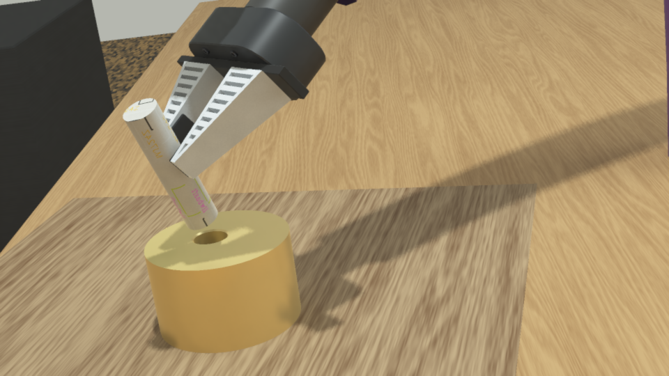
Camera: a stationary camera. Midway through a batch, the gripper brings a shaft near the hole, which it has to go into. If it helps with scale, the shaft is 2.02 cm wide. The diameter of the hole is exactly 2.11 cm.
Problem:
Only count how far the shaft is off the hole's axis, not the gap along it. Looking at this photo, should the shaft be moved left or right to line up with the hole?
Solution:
It should be moved right.

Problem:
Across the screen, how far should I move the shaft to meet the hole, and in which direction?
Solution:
3 mm to the right

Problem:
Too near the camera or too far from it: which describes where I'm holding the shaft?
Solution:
Too near the camera.

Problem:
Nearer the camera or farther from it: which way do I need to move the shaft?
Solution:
Farther from it.

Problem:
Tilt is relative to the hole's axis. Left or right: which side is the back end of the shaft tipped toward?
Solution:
Left

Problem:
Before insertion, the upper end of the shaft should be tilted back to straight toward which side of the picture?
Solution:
Right

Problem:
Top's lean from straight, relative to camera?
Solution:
15° toward the camera.

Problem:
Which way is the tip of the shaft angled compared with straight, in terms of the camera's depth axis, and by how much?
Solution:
Away from the camera, 15°
